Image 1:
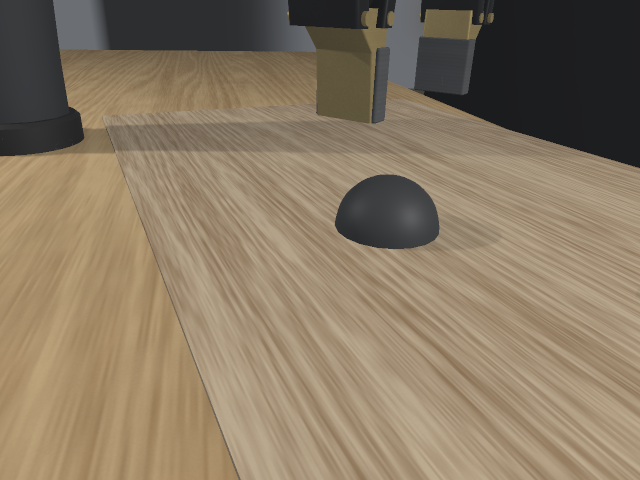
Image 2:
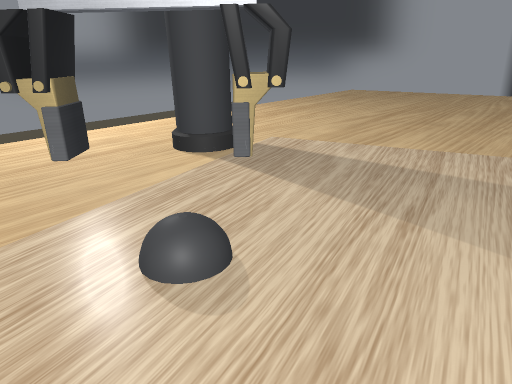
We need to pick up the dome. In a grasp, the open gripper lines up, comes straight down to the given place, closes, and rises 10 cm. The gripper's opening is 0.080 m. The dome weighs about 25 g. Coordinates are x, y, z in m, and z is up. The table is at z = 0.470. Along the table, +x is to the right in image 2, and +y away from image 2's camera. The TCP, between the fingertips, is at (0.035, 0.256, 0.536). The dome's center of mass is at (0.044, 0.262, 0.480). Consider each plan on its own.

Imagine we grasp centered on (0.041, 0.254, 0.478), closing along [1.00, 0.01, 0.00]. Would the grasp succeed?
Yes

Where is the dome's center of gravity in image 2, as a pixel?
(185, 242)

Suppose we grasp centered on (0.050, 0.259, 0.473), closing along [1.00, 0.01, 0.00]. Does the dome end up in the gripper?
Yes
